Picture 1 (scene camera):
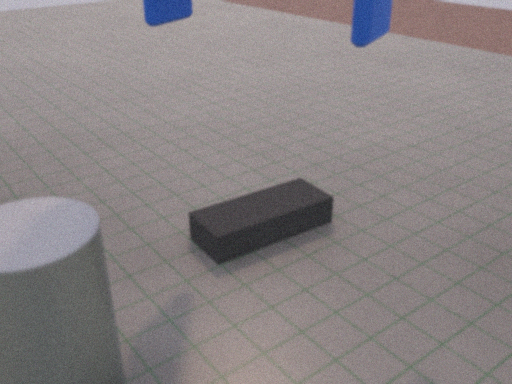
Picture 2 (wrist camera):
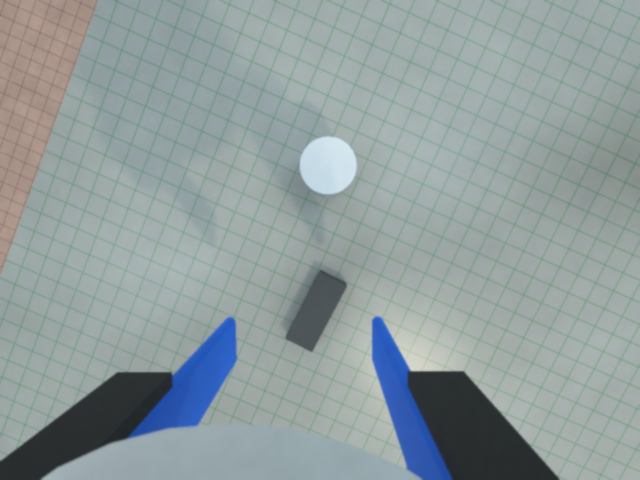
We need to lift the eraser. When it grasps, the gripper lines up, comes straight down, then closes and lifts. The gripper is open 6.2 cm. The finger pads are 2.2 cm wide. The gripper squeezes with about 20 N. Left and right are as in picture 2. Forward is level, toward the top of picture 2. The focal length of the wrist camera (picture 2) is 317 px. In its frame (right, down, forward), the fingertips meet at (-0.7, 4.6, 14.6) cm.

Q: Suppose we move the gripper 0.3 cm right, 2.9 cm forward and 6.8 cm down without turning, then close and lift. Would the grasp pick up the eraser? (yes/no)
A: no
